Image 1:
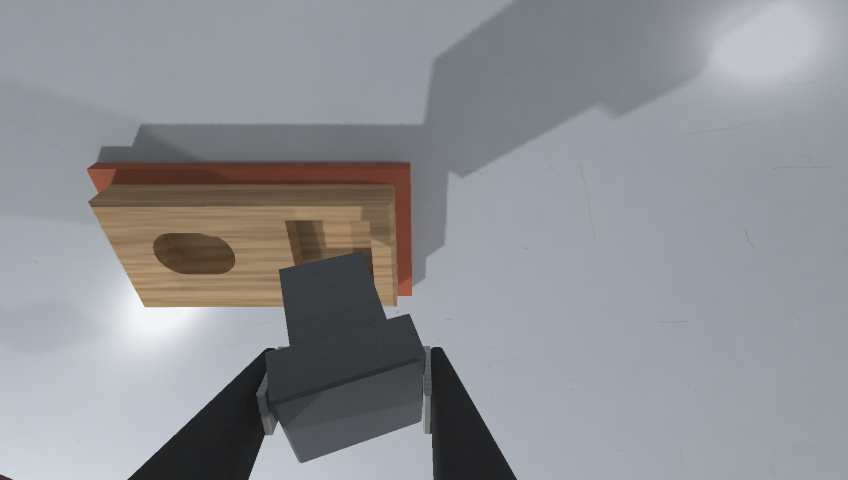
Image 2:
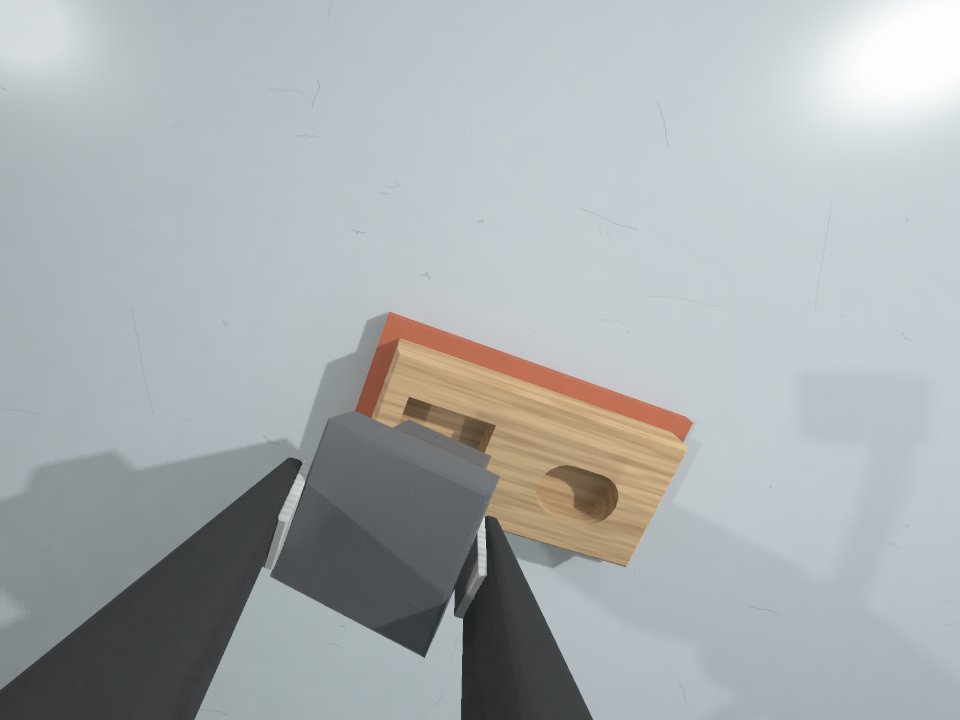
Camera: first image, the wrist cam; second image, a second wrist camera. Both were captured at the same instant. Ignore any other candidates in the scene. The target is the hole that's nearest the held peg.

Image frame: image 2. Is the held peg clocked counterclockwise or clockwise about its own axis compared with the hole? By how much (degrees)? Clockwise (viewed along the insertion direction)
0°
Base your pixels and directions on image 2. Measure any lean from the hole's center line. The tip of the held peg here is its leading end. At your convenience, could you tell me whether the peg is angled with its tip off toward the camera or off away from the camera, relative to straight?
Away
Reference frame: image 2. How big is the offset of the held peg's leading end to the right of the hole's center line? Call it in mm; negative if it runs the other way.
-1.5
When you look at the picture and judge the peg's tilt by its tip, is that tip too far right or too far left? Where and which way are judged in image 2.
The tip is too far right.
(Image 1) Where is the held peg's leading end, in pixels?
(327, 287)
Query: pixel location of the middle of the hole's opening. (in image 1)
(332, 254)
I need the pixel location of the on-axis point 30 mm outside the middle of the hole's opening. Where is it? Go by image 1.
(318, 303)
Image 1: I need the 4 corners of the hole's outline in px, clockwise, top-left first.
(284, 220), (369, 220), (374, 283), (298, 284)
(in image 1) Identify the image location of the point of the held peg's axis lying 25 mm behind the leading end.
(340, 339)
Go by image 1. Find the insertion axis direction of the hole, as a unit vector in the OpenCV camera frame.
[-0.01, -0.58, 0.82]
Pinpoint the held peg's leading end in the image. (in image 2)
(433, 478)
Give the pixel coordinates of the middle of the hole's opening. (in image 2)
(437, 451)
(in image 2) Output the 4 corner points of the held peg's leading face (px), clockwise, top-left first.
(409, 419), (491, 456), (458, 538), (377, 500)
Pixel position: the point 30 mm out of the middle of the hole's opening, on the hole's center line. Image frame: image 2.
(438, 493)
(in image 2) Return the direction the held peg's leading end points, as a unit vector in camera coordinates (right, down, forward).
[0.18, -0.02, 0.98]
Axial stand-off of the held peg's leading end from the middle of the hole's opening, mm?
21.2 mm
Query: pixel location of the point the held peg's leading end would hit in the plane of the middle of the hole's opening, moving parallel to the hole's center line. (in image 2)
(433, 450)
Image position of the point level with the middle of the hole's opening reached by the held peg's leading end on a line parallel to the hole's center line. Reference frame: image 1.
(335, 253)
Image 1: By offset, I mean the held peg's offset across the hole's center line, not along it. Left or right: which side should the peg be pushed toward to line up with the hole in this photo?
left
